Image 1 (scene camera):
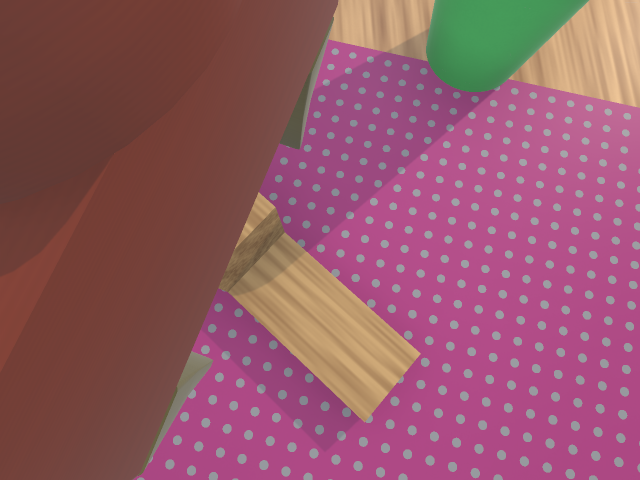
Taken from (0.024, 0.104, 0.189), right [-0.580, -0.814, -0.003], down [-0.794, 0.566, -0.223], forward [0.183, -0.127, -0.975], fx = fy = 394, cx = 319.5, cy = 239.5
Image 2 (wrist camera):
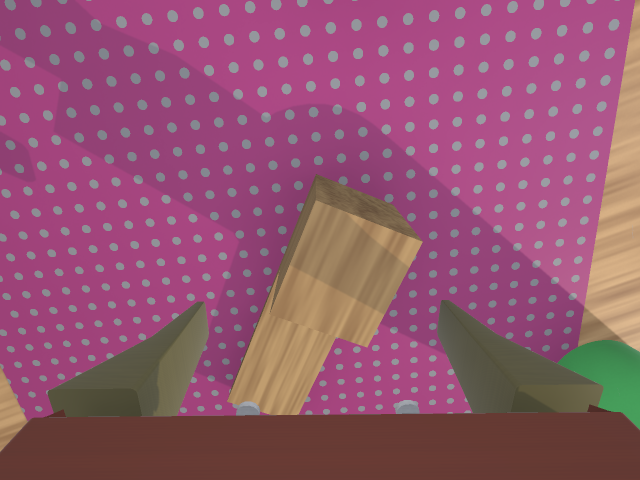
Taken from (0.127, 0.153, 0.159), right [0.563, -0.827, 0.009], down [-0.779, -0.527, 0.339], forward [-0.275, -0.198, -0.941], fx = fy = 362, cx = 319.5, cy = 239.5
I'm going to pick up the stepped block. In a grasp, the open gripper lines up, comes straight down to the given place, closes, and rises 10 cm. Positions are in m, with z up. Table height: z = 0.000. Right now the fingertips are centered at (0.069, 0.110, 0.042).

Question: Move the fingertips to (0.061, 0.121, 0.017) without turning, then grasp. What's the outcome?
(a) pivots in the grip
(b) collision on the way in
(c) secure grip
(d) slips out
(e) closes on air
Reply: c

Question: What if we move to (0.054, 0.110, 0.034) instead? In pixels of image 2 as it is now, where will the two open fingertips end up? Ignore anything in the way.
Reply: (195, 333) and (408, 331)
